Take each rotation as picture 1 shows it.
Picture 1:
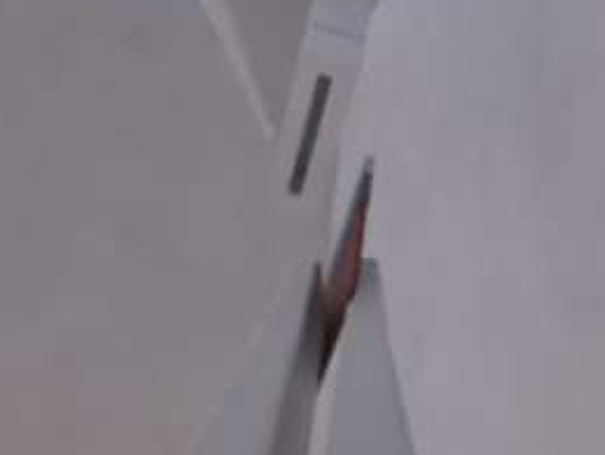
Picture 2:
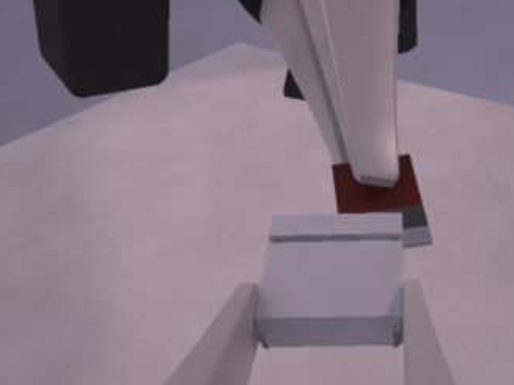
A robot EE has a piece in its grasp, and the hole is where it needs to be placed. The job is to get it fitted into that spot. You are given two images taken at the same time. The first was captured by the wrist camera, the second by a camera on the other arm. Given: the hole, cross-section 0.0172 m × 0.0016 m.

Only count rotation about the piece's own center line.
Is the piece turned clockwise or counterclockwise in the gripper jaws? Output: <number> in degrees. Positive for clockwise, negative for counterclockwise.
+22
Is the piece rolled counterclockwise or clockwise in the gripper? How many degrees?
Clockwise, 22 degrees
